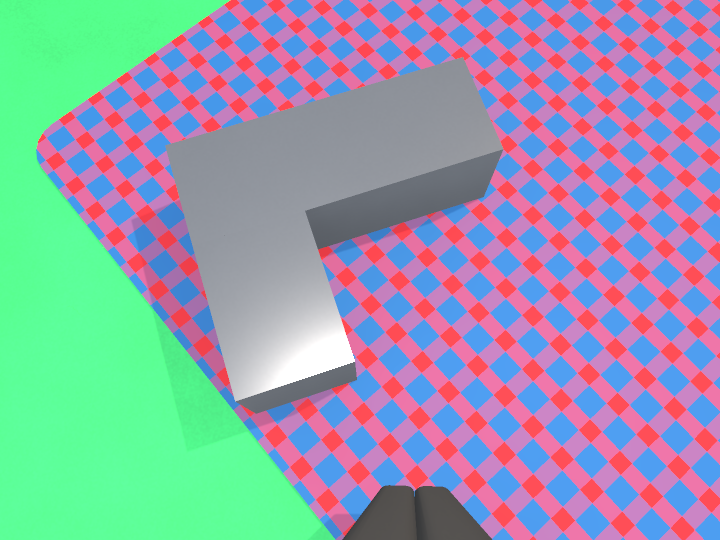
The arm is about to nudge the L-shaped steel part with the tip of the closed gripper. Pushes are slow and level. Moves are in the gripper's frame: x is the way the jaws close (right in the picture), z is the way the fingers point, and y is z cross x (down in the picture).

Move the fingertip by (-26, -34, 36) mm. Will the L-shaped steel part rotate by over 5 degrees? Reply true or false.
true

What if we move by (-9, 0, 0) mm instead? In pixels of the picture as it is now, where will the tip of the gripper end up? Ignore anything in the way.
(371, 503)
